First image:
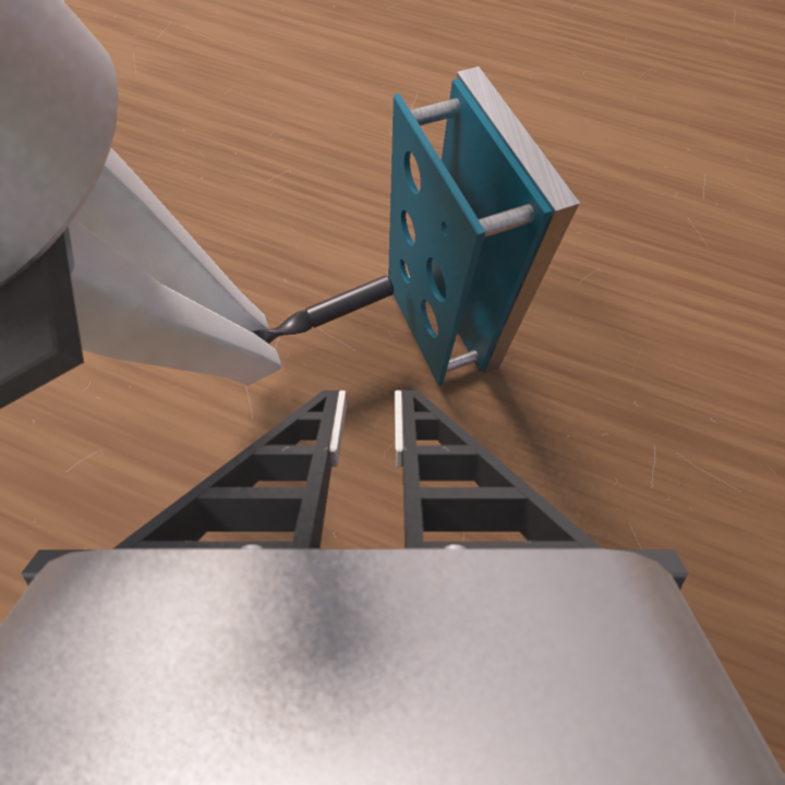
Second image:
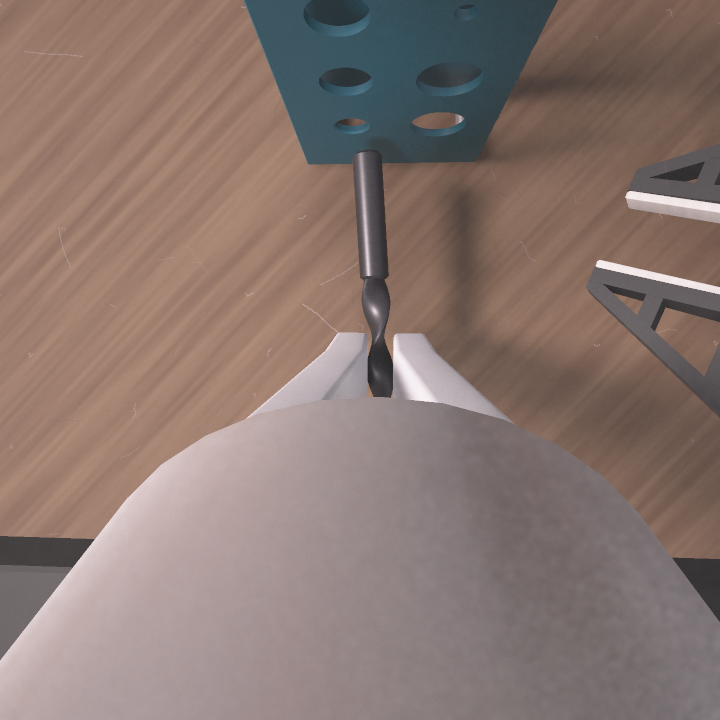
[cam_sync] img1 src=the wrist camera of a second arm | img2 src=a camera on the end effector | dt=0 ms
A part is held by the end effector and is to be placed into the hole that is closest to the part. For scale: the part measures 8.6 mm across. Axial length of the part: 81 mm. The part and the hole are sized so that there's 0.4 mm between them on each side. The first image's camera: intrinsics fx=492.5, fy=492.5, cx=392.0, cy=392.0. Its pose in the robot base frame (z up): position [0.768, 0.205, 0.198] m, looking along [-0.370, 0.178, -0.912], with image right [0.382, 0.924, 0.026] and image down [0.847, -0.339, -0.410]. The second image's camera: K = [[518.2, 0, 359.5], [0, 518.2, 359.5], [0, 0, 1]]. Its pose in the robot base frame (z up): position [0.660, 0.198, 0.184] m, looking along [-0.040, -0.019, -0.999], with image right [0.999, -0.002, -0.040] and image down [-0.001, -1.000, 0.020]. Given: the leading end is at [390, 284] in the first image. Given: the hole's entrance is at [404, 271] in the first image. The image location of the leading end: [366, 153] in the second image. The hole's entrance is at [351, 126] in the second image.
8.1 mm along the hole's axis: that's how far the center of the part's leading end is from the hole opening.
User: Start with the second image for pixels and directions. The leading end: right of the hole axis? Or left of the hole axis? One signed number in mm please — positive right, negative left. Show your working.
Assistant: Leading end at [366, 153], hole at [351, 126]
Gap along the axis ≈ 8.1 mm
Pushed straight in, it lands at [366, 125]
Its miss has a component of 15.2 px right
Scale that way ≈ 3.43 px/mm
Offset = 15.2 / 3.43 = 4.4 mm
=> +4.4

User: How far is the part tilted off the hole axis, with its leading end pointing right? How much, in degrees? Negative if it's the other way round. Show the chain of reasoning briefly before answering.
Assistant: Leading end at [366, 153]
50 mm back along its center line: [377, 325]
If it were straight, that would be at [367, 325]
The difference has a component of 10.6 px right
At about 3.39 px/mm, that's 10.6 / 3.39 = 3.1 mm
Its rear end leans asin(3.1 / 50) = 4° that way, so its leading end points left
=> -4

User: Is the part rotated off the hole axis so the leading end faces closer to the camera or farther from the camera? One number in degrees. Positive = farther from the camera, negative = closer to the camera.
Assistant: -3

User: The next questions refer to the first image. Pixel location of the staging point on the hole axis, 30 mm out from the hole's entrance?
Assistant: [336, 293]

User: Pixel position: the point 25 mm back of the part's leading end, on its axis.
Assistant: [334, 308]

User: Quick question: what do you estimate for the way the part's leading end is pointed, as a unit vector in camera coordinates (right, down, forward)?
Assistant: [0.90, -0.41, 0.15]

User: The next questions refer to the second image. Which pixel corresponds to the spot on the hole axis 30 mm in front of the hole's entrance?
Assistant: [351, 229]

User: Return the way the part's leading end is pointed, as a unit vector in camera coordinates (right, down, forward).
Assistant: [-0.06, -1.00, -0.07]

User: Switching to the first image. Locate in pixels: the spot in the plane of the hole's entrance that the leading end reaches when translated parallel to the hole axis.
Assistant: [408, 278]
